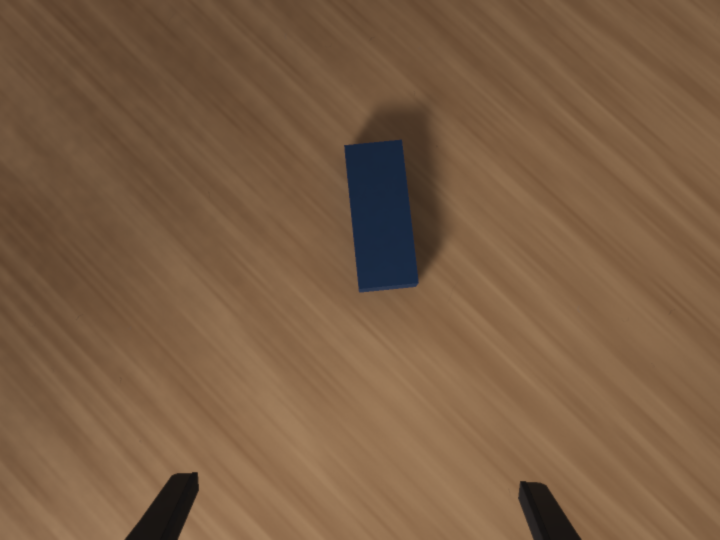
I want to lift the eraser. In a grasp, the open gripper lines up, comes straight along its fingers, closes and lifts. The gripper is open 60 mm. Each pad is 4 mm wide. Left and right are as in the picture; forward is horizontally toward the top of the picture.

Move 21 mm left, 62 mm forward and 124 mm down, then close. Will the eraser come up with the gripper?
No.
